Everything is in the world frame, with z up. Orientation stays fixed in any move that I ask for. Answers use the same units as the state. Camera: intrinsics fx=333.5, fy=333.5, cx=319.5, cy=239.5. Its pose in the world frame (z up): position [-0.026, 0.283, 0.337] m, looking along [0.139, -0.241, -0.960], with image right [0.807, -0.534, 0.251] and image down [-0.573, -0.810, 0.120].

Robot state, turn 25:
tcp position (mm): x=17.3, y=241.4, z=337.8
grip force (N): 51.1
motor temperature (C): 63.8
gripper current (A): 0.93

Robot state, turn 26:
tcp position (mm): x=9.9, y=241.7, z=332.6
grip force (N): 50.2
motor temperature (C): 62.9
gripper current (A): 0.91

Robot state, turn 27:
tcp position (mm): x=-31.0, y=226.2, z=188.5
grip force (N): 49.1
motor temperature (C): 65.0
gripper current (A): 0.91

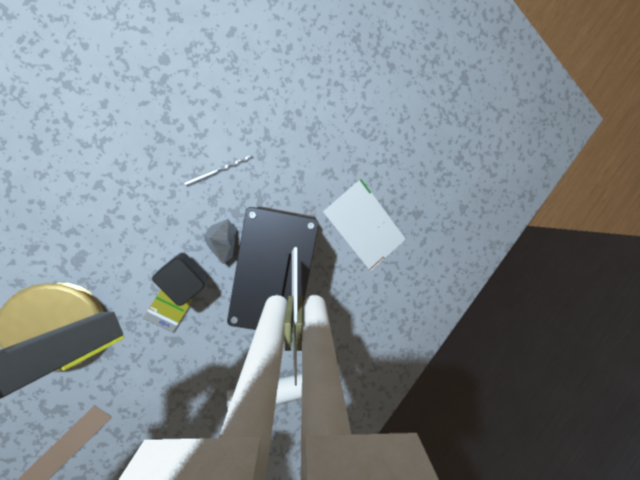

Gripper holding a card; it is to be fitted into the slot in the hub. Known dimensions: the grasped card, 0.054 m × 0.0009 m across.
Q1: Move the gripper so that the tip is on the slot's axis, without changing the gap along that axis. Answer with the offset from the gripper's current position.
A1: x=-8.7, y=-0.3, z=-1.2
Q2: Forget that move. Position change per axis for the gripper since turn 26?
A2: x=-40.9, y=-15.5, z=-144.1
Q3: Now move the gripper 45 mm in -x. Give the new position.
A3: x=-76.0, y=226.2, z=188.5
